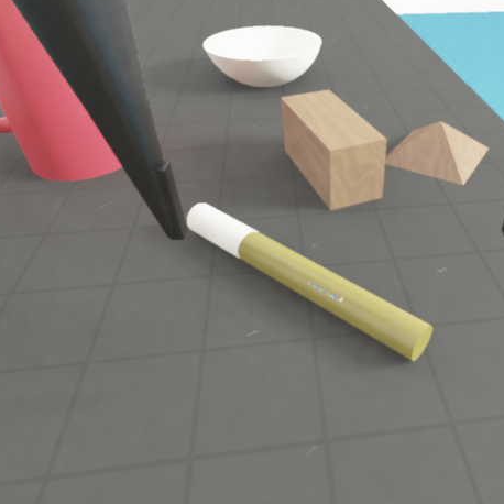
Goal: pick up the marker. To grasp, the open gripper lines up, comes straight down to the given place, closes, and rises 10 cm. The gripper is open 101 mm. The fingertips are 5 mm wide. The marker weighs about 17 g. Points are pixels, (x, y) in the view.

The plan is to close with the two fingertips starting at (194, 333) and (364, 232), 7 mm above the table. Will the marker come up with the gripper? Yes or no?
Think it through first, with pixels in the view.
Way in: clear.
The fingers overlap it by 10 mm from their tips.
Width at the pads: 16 mm
Once gripped, the pads press on it about 5° from head-on.
Weight: about 17 g
Center of mass: (293, 270), 1 mm horizontally from the middle of where it's gripped
The pads can hold that.
Answer: Yes
